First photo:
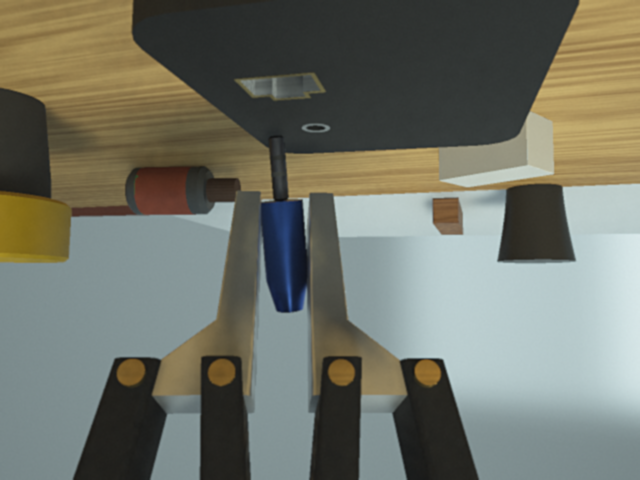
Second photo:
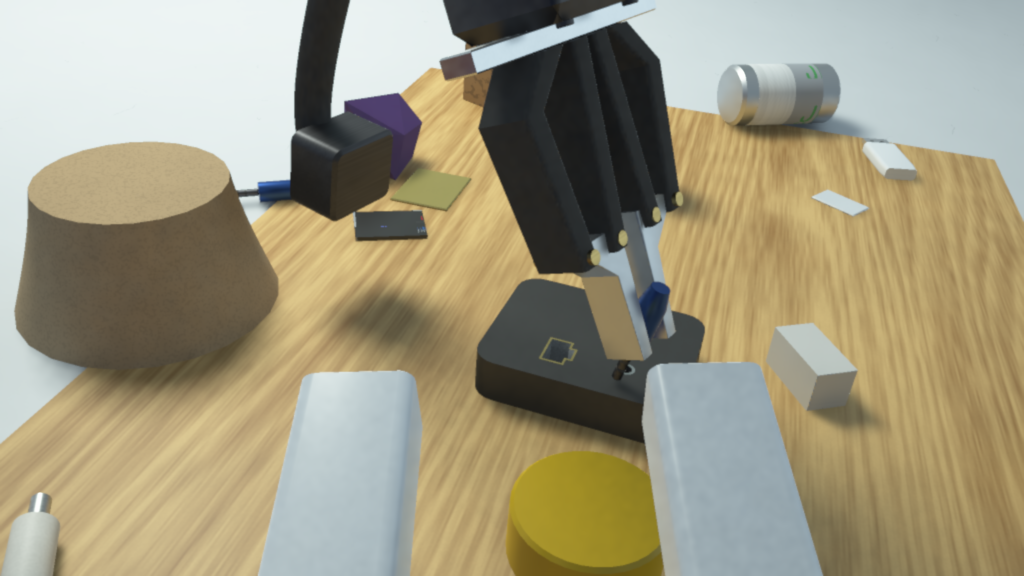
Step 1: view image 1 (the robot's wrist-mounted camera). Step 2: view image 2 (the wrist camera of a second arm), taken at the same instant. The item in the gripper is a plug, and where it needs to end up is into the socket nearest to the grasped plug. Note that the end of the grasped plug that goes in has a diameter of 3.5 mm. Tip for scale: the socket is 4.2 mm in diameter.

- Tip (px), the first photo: (276, 135)
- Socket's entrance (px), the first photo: (315, 127)
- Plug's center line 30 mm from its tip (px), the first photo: (286, 272)
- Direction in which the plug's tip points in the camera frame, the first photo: [-0.07, -0.99, -0.13]
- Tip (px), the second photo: (616, 377)
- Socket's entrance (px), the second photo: (626, 369)
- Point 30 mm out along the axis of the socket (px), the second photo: (639, 295)
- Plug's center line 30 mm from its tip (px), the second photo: (650, 308)
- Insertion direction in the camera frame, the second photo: [-0.07, 0.84, 0.54]
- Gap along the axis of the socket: 1.8 mm
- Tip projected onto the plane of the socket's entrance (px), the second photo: (615, 382)
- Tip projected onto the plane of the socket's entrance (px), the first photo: (276, 127)

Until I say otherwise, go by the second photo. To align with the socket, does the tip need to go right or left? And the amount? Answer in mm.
Right, 2.7 mm

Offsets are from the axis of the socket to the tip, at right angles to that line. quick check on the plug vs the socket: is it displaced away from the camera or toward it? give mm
toward the camera, 8.1 mm

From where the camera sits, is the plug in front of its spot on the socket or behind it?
in front

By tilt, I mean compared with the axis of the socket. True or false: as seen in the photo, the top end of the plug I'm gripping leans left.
False

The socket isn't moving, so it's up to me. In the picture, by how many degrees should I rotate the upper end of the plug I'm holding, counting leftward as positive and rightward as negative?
13°

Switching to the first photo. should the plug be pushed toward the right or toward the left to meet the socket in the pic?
toward the right

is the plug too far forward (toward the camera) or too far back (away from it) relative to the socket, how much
too far back, 0.8 mm

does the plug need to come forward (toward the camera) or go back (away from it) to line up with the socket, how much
forward, 0.8 mm

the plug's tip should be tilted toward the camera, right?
no
